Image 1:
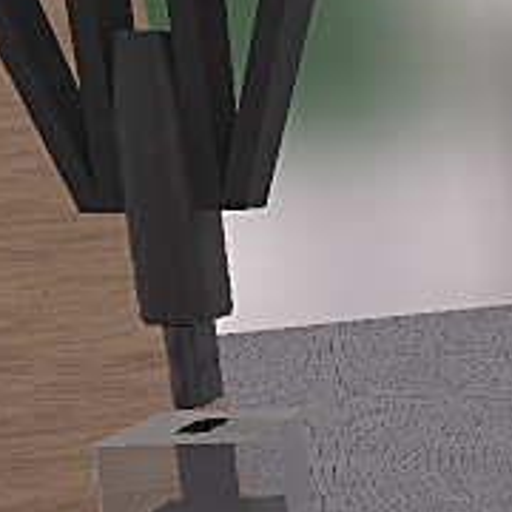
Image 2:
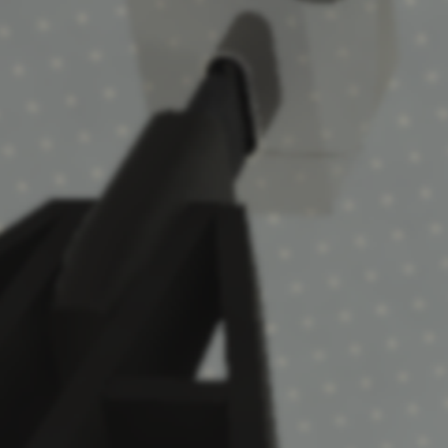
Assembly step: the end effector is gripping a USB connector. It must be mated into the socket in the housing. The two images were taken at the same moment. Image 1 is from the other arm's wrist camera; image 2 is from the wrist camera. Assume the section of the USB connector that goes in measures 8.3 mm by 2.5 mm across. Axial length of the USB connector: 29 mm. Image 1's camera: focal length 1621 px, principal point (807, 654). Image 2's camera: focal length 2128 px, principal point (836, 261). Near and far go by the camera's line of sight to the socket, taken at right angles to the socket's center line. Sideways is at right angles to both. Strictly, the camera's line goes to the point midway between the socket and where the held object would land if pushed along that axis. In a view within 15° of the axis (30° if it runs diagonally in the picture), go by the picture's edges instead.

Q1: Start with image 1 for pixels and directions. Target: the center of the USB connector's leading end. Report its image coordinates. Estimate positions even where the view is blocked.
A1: (199, 402)

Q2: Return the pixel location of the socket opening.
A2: (202, 426)

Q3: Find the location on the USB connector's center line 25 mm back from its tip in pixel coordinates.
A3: (159, 92)

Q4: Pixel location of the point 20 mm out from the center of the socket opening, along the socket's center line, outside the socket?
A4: (171, 183)

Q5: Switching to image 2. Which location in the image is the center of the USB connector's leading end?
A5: (224, 121)

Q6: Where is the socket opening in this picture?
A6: (232, 107)

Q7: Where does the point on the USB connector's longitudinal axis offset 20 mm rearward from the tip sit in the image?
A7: (136, 274)

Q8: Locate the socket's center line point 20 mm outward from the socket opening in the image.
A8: (146, 258)

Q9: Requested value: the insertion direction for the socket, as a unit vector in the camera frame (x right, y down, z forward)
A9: [0.05, -0.56, 0.83]

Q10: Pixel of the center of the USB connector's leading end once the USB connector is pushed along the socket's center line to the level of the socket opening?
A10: (232, 107)

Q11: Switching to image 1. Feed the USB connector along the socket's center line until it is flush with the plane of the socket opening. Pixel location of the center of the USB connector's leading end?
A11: (202, 426)
